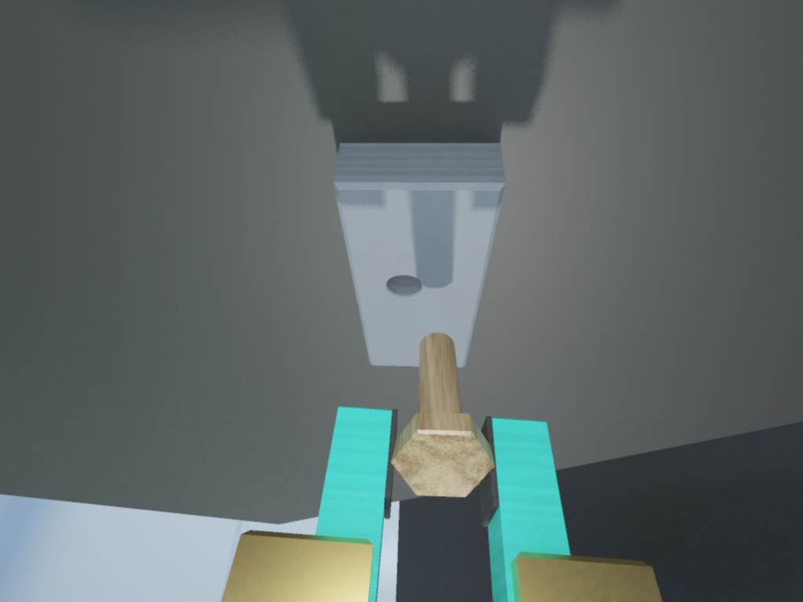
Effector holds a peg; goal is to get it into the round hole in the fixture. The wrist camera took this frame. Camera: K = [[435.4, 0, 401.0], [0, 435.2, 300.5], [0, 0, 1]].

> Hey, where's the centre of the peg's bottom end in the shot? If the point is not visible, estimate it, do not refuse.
(437, 344)
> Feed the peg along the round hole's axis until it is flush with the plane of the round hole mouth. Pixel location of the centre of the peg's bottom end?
(436, 304)
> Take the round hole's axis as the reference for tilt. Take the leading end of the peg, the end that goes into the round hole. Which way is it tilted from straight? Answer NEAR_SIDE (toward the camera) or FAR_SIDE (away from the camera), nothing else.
FAR_SIDE
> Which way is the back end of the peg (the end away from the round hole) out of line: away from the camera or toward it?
Toward it
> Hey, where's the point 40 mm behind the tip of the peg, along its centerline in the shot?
(442, 458)
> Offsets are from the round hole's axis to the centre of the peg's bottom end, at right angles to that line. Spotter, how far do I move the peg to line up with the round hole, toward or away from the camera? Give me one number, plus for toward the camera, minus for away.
+8.5 mm
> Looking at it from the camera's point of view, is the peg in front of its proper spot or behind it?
behind
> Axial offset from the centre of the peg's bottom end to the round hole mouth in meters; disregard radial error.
0.0131 m
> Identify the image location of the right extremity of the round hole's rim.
(421, 286)
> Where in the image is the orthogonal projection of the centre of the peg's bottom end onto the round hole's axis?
(402, 328)
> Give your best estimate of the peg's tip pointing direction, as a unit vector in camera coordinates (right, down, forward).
[0.05, -0.45, 0.89]
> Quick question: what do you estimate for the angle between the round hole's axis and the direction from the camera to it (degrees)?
55°
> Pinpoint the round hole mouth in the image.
(404, 286)
